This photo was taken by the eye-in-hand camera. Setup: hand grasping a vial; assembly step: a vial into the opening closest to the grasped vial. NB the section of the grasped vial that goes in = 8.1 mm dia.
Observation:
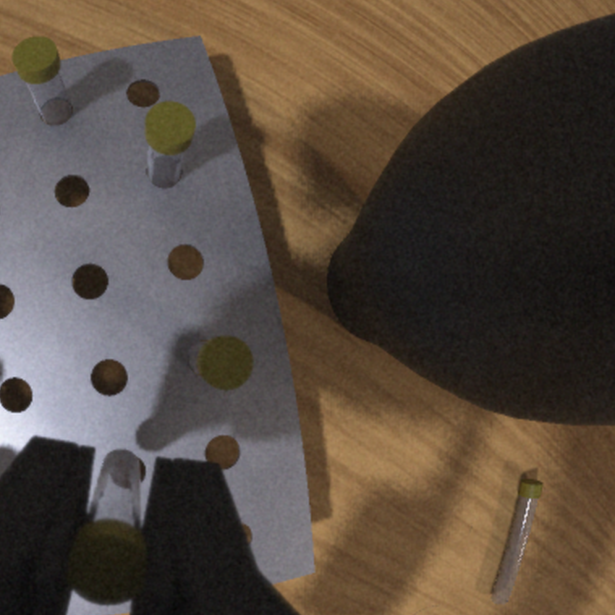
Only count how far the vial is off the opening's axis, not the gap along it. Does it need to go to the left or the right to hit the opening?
right
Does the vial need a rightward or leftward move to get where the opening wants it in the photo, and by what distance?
Rightward, 1.2 mm
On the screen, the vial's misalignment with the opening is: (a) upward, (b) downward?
(a) upward
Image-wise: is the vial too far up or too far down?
Too far up
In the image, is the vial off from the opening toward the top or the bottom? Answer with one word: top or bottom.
top
